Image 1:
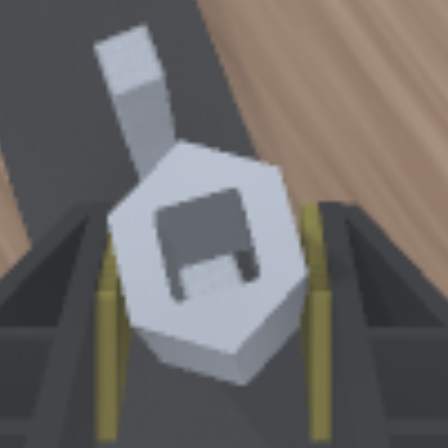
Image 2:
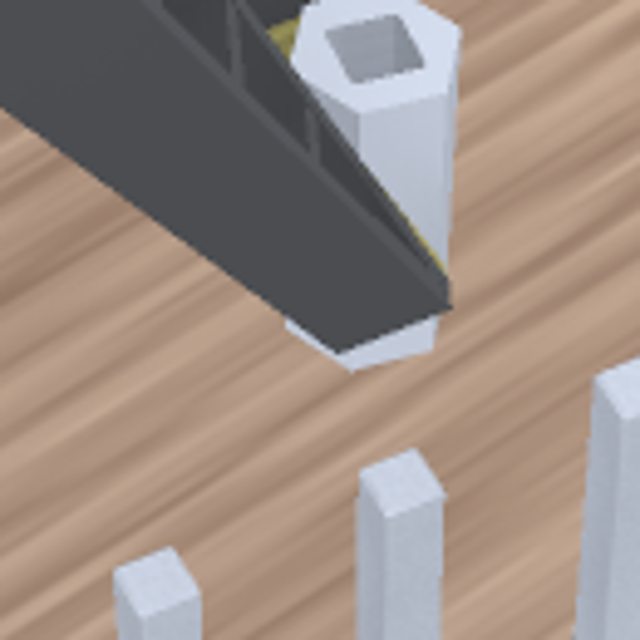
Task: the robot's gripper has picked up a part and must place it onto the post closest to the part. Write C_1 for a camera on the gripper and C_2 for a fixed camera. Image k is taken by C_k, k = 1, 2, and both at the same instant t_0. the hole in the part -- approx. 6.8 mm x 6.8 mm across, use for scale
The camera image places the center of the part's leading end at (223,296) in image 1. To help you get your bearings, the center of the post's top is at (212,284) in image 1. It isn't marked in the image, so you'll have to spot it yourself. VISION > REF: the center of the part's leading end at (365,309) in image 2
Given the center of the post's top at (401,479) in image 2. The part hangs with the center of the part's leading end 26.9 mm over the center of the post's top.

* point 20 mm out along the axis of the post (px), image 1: (209,262)
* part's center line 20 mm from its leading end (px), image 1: (213,267)
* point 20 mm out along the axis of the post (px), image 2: (404,344)
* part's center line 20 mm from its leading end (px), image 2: (371,152)
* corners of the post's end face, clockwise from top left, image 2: (363,469), (413,449), (439,489), (389,509)
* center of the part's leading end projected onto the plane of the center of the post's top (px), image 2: (364,493)
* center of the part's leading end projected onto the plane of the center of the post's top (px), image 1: (225,321)

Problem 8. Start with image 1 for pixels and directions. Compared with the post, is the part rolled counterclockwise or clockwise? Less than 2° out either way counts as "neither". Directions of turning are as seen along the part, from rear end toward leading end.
clockwise

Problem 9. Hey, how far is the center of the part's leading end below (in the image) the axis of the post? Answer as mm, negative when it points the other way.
+3.7

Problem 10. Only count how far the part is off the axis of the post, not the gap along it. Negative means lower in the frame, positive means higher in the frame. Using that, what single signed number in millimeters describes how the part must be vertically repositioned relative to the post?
+3.7 mm

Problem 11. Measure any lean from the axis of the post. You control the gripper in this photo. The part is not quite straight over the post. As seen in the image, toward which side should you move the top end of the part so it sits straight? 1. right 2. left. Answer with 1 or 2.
1

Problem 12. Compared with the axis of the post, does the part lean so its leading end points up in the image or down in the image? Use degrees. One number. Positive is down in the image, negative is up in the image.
+1
